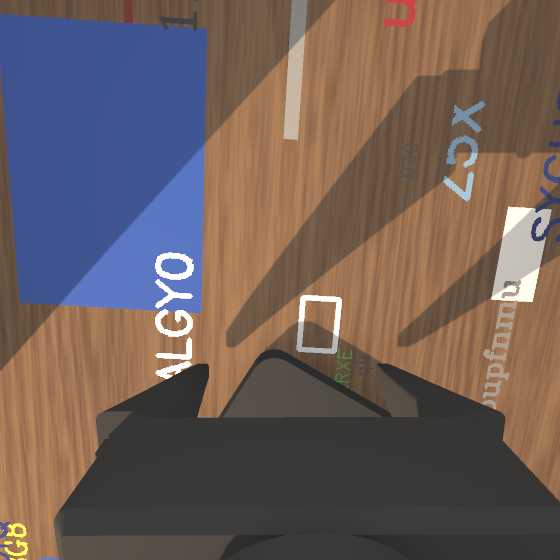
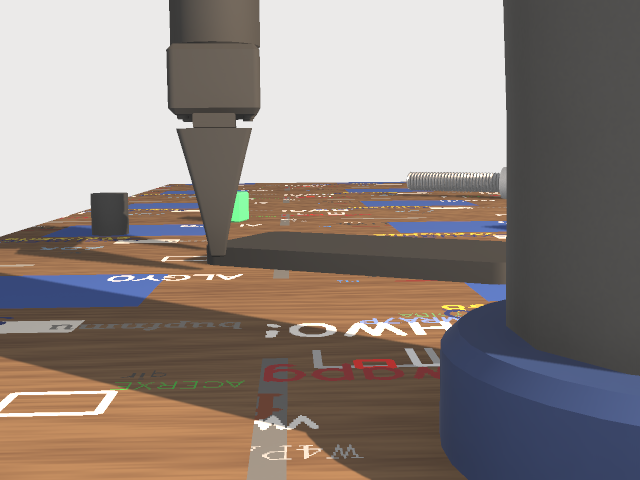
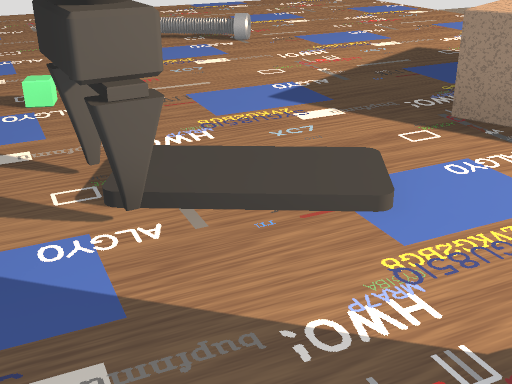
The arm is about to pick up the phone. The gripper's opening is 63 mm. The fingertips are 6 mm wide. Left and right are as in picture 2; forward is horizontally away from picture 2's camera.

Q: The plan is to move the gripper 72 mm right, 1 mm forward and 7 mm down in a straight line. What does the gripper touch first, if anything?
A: The phone
